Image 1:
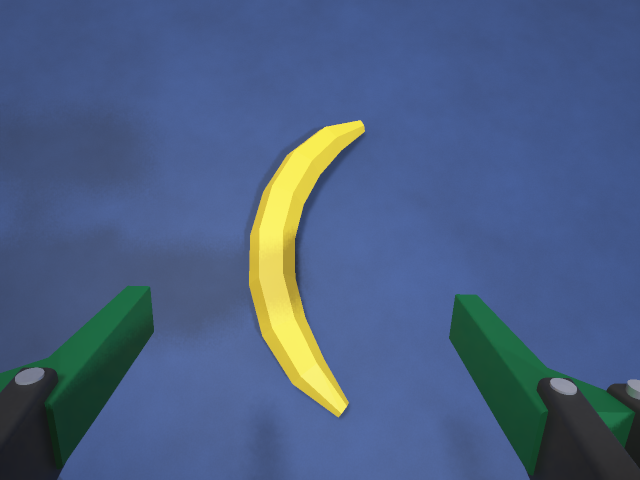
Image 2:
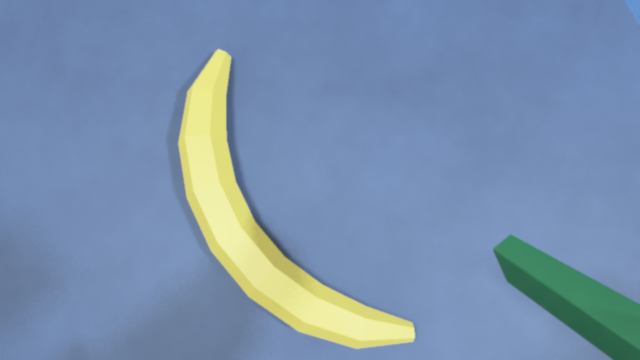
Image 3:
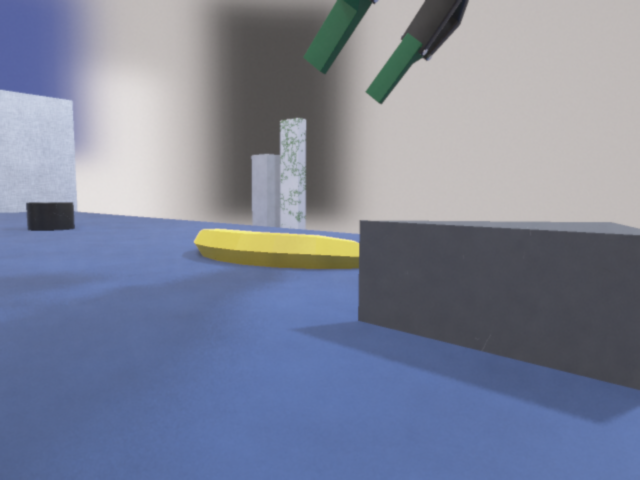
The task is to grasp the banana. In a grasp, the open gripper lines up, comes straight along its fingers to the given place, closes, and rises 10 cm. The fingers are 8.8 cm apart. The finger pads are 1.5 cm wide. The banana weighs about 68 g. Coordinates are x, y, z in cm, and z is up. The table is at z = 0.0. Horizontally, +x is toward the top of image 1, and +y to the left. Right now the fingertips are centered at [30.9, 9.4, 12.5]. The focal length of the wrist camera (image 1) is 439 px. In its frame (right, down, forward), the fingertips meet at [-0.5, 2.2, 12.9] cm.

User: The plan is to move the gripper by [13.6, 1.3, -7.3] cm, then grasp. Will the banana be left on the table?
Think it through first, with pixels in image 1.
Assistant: Open fingertips: [204, 98] and [360, 105]
Their height above the table: 5.2 cm
Way in: clear.
Between the pads: nothing. They close 3.8 cm to the side of it.
Answer: Yes

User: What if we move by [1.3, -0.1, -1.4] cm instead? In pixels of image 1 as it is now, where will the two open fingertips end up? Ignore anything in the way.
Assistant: [175, 281] and [437, 288]

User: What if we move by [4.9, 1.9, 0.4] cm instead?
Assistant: [109, 156] and [380, 166]

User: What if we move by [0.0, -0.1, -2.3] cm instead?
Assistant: [175, 325] and [433, 331]

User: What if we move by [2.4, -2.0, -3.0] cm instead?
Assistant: [240, 266] and [472, 272]
